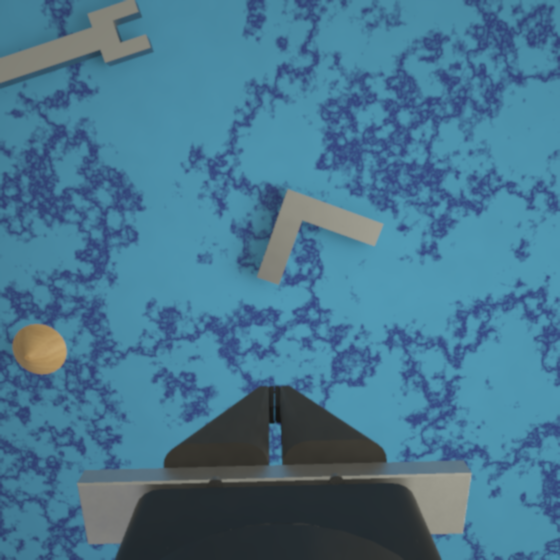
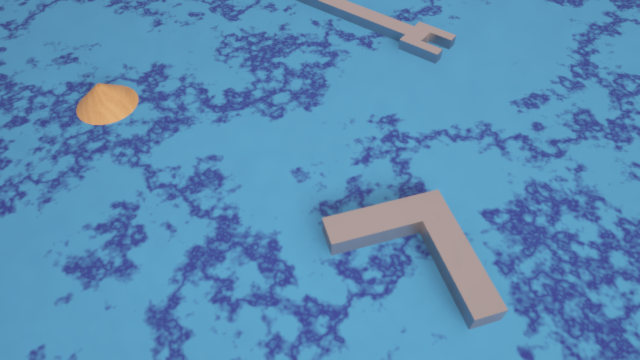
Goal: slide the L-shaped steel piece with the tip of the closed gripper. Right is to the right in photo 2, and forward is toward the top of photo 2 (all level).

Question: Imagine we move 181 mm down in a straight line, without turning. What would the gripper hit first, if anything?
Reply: The table
